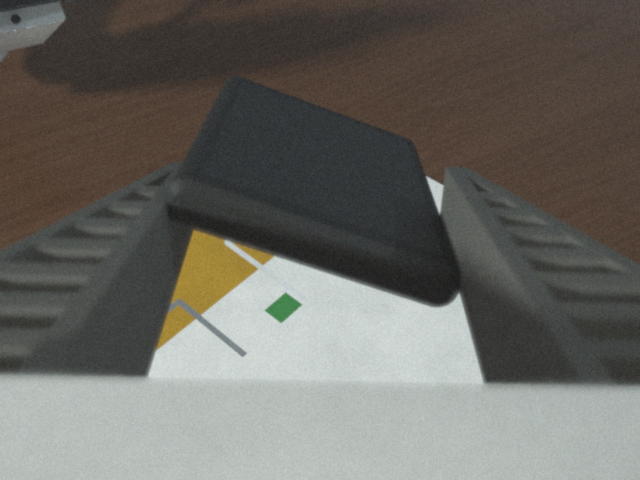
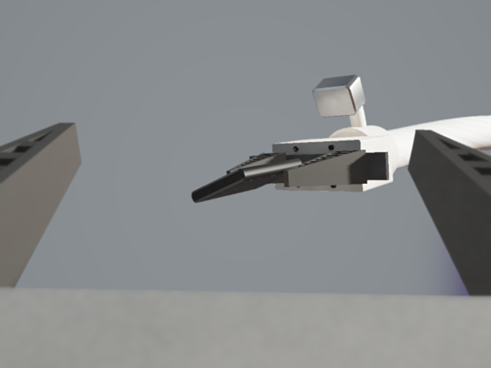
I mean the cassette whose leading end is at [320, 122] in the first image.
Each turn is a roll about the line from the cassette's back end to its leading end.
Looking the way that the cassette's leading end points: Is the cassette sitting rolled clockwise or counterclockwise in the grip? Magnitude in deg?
clockwise, 20 degrees
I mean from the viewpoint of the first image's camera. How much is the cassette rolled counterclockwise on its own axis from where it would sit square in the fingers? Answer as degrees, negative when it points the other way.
-20
